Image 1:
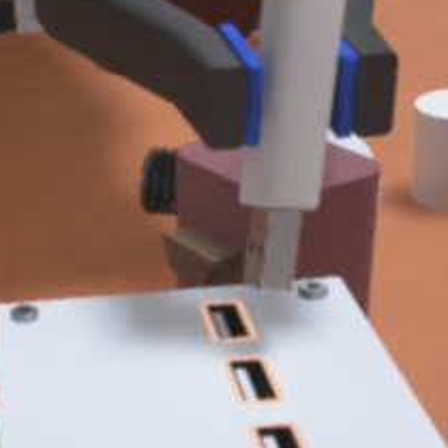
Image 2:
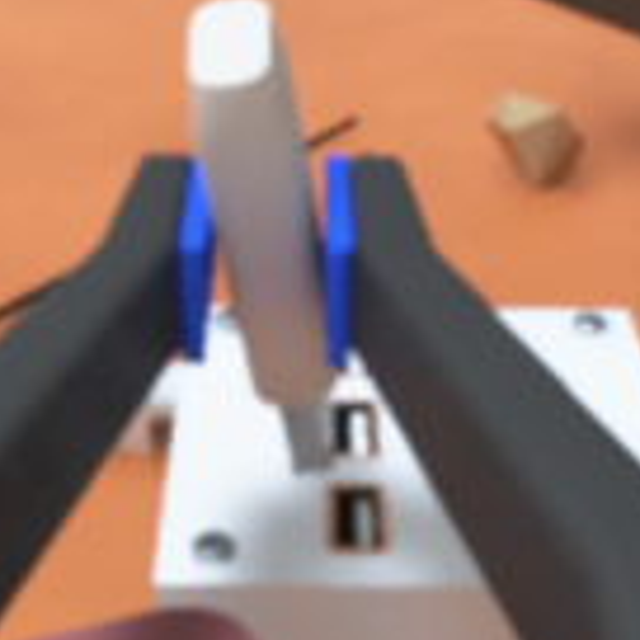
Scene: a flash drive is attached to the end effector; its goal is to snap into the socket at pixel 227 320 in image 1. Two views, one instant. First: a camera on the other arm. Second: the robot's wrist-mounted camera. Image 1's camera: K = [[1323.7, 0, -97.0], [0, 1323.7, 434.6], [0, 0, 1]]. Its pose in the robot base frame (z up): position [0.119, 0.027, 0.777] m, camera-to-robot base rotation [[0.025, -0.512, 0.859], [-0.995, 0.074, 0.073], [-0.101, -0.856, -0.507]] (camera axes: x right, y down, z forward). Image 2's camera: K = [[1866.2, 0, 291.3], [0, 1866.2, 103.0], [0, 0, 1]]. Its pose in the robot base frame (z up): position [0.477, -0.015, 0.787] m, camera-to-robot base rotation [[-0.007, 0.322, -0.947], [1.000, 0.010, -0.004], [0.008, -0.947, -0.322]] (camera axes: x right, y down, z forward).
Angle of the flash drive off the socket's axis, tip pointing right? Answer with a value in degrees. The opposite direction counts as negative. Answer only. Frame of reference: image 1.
-4.9
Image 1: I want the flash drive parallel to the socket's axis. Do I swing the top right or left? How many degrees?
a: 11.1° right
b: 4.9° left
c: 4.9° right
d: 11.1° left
b
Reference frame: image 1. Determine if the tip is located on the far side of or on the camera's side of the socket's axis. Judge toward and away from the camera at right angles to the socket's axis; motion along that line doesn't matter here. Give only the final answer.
camera's side
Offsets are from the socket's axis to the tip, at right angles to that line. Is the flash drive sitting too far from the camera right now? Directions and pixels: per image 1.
No
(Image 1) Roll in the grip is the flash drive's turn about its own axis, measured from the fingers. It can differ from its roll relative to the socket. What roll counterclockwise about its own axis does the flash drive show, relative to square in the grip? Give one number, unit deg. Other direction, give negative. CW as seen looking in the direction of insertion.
1.5
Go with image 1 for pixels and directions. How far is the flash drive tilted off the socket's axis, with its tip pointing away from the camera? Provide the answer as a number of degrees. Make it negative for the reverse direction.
-20.2
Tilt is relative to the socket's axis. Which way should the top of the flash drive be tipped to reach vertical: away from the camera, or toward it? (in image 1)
toward
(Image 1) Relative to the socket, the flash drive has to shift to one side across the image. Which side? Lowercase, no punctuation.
left
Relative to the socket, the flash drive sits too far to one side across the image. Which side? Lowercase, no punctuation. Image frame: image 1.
right
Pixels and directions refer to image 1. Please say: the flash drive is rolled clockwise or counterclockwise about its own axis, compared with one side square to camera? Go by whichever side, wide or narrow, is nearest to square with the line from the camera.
counterclockwise
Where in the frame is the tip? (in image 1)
(266, 287)
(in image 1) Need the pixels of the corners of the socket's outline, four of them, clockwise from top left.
(205, 305), (235, 302), (250, 337), (219, 339)
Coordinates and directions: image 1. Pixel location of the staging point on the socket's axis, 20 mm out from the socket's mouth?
(230, 198)
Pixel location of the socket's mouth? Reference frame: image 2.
(356, 517)
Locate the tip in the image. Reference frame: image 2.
(312, 431)
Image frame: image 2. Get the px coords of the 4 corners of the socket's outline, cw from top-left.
(333, 486), (376, 487), (381, 549), (334, 549)
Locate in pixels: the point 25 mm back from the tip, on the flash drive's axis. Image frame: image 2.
(275, 257)
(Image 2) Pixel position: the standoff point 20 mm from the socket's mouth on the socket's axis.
(360, 344)
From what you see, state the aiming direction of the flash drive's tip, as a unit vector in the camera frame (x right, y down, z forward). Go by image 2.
[0.15, 0.78, 0.60]
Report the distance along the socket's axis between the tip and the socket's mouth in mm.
7.4 mm
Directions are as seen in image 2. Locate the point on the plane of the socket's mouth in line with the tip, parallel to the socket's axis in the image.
(311, 492)
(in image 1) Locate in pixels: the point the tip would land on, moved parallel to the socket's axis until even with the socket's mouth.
(264, 332)
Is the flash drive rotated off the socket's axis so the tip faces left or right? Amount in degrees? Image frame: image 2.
8.5° right
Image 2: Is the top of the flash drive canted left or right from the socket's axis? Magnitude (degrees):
8.5° left
